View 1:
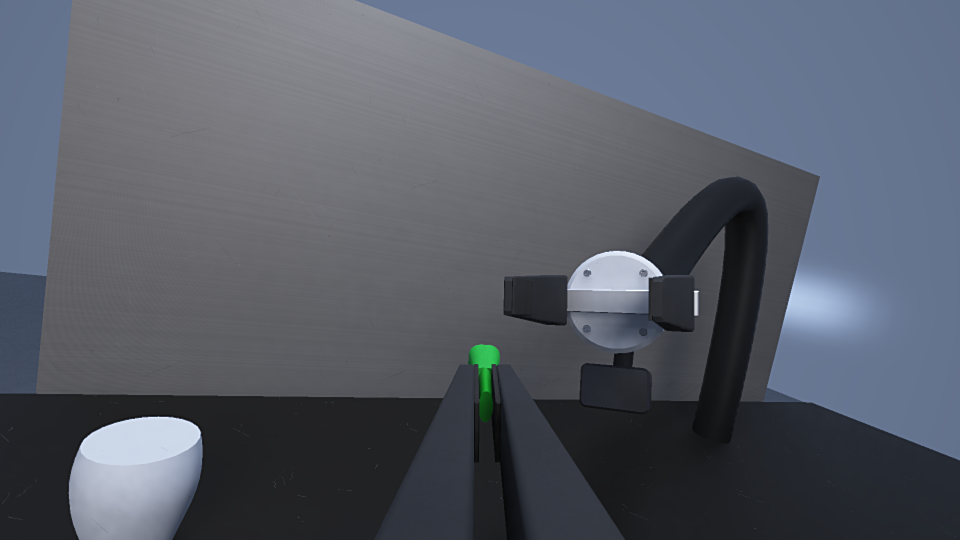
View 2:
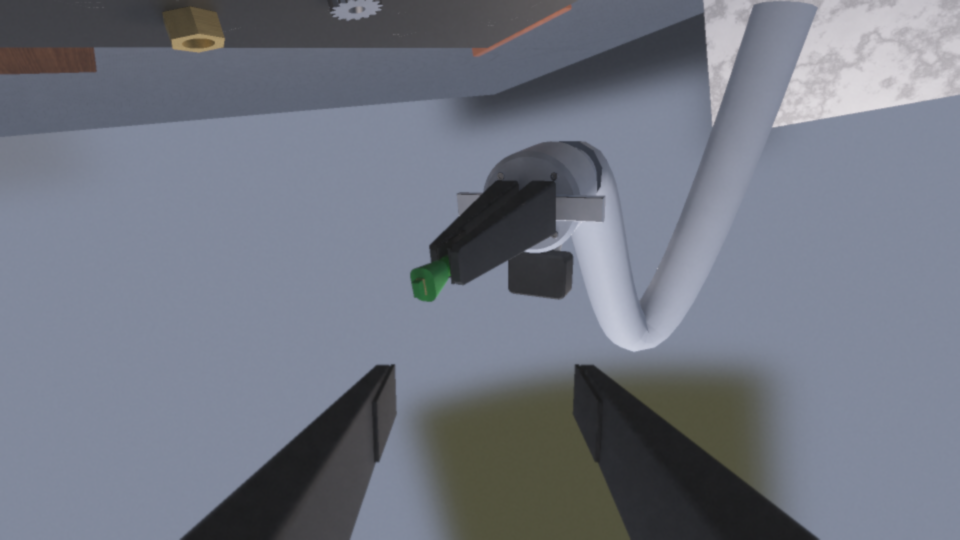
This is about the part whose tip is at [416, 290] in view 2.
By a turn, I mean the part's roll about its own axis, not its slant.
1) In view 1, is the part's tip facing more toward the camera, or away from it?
away
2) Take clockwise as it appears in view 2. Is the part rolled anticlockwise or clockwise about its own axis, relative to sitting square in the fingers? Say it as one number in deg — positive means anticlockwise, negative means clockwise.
2
